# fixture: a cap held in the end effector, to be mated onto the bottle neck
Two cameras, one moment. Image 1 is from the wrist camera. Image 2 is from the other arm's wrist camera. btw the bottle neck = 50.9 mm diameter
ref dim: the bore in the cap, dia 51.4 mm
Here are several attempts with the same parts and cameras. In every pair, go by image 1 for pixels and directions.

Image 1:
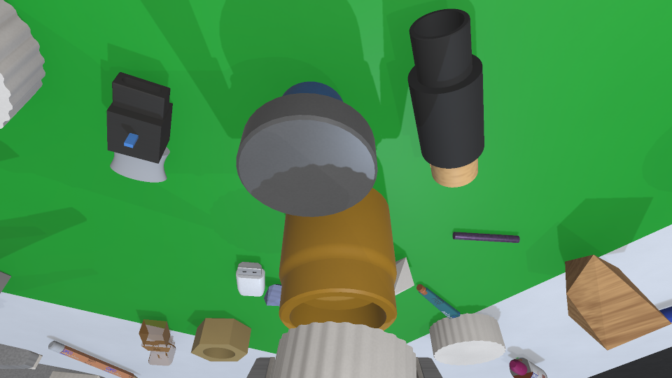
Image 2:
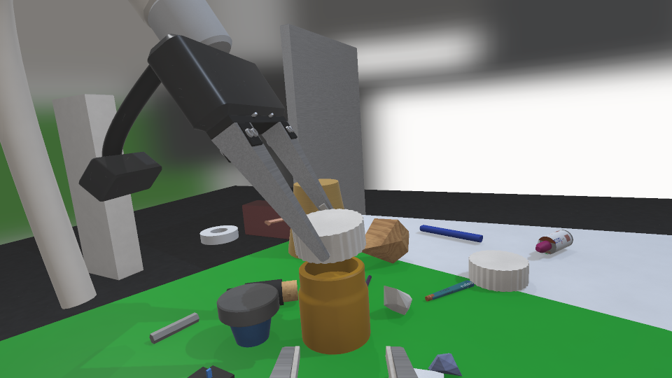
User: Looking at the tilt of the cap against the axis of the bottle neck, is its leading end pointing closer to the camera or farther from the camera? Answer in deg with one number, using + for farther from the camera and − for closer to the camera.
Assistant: 2
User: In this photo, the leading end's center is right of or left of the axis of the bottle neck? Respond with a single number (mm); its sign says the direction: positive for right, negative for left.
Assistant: 3.5
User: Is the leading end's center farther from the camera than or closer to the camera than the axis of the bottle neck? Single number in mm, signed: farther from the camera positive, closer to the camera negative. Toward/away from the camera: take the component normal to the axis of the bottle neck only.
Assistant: -0.1
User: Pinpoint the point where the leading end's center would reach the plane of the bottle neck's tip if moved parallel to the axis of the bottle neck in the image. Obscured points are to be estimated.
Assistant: (345, 318)
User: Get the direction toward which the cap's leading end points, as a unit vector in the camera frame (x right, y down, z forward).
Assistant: [0.11, -0.71, 0.69]

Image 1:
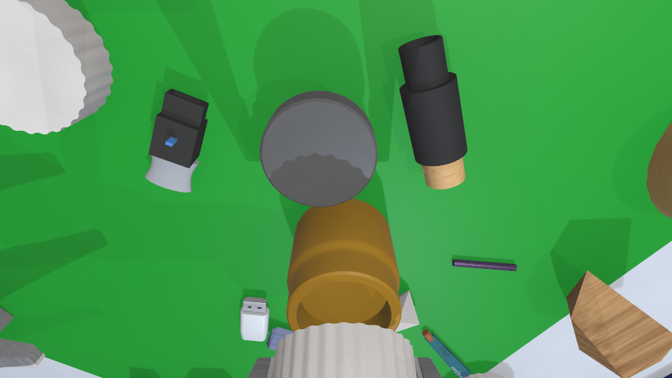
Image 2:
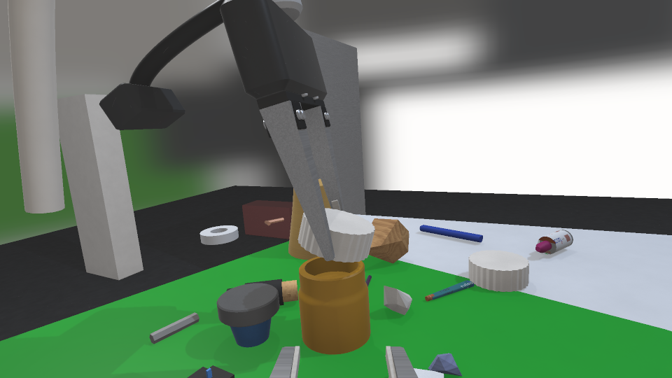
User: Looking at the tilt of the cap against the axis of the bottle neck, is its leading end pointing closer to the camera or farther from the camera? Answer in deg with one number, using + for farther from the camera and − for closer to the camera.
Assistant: -16
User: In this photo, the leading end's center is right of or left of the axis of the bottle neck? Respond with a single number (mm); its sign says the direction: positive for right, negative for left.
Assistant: -0.2
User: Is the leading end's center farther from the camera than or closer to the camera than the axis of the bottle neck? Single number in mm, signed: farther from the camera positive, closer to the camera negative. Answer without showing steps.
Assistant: 2.7
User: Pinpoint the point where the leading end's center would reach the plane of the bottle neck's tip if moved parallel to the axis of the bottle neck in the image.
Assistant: (343, 321)
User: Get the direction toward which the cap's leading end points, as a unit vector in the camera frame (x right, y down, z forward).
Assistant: [0.00, -0.72, 0.70]
